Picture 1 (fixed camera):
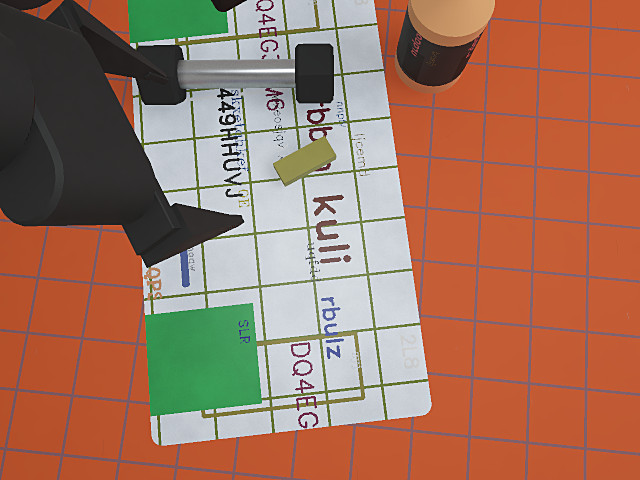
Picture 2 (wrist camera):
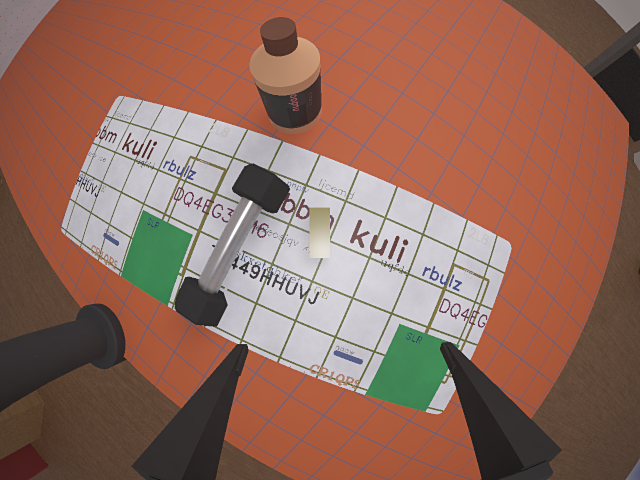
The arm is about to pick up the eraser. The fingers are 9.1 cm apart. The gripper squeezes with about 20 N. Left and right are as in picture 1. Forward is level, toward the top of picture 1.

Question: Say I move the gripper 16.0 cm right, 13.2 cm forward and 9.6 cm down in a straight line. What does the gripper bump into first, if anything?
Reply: Nothing
